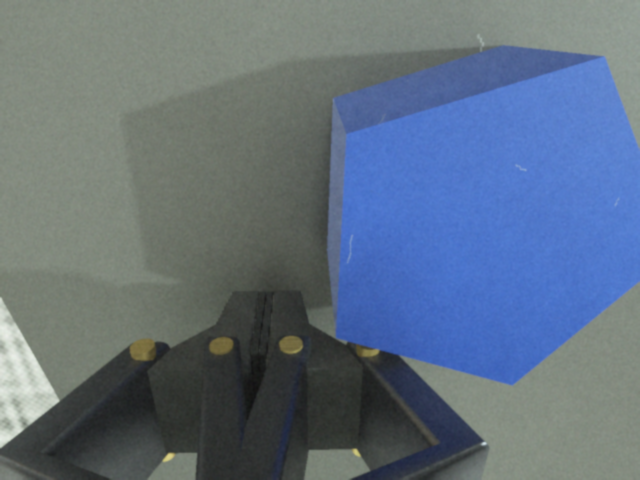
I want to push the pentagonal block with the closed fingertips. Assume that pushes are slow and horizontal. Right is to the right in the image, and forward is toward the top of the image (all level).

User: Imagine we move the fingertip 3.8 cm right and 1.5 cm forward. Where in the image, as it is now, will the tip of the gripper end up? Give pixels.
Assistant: (422, 274)

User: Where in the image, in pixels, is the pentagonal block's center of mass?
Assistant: (460, 209)

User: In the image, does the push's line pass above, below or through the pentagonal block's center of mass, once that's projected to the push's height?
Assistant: Below it

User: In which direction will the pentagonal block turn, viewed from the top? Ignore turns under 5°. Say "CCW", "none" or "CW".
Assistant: CCW
